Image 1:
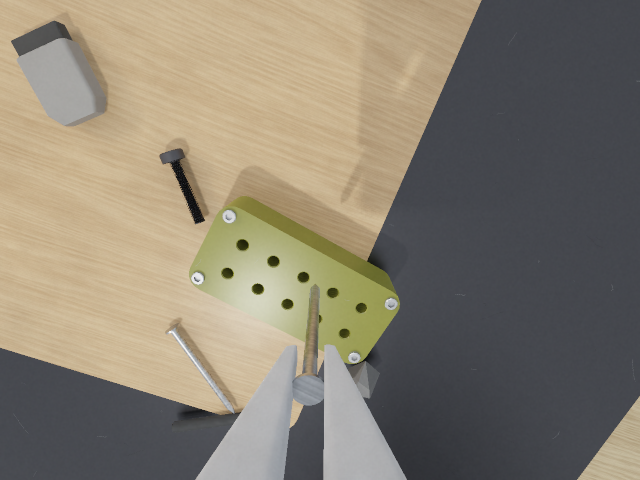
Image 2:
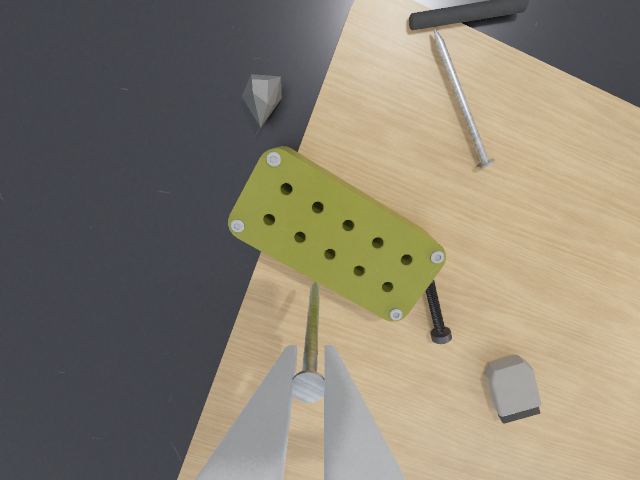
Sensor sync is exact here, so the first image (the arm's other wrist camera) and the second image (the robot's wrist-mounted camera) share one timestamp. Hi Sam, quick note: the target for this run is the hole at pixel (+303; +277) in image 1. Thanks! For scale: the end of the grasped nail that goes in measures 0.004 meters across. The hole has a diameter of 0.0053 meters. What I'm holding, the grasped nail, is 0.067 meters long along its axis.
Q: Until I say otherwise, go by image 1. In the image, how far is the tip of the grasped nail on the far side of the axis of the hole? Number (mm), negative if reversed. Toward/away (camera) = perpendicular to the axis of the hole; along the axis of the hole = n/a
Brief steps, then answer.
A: Image 1: leading end at (315, 284), hole at (303, 277)
Image 2: leading end at (315, 282), hole at (329, 254)
Let g be the gap along the axis, d the offset away from image 1's camera, and s the offset to the right in image 1
s ≈ 5.5 mm
In image 1 it looks 2.0 mm out along the axis: 0.37 g + 0.93 d - 0.04 s = 2.0
In image 2 it looks 11.4 mm out along the axis: 0.31 g - 0.94 d - 0.16 s = 11.4
Solving: g = 21.2 mm, d = -6.1 mm
Answer: -6.1
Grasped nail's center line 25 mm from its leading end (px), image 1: (313, 311)
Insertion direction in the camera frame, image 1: [0.00, -0.30, 0.96]
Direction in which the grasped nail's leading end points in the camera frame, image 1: [0.00, -0.30, 0.96]
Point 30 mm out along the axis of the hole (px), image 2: (330, 278)
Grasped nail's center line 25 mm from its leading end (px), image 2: (313, 309)
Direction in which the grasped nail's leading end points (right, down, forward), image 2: [0.00, -0.30, 0.96]
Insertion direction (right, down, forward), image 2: [0.00, -0.30, 0.96]
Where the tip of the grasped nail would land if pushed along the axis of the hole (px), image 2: (316, 265)
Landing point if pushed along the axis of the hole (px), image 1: (316, 266)
